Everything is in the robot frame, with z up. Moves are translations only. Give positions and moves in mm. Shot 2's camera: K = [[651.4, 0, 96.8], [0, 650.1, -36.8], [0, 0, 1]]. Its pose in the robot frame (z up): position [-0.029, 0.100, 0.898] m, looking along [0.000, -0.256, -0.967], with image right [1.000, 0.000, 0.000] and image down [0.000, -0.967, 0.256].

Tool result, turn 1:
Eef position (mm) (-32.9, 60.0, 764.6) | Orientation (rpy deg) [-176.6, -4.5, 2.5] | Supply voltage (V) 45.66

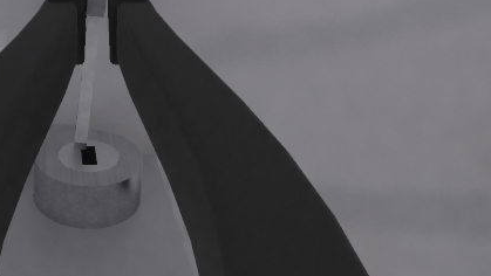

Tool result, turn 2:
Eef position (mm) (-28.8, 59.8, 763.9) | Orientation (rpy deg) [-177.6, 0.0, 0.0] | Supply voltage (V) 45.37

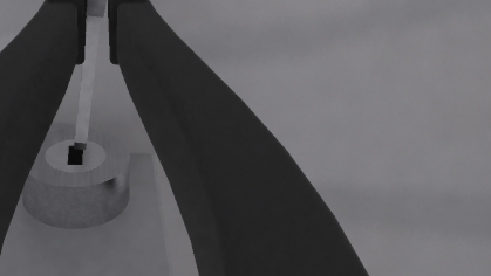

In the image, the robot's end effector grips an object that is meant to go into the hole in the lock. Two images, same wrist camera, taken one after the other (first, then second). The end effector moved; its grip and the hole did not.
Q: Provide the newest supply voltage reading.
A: 45.37 V
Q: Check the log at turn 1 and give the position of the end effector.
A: (-32.9, 60.0, 764.6)
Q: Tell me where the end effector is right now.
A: (-28.8, 59.8, 763.9)
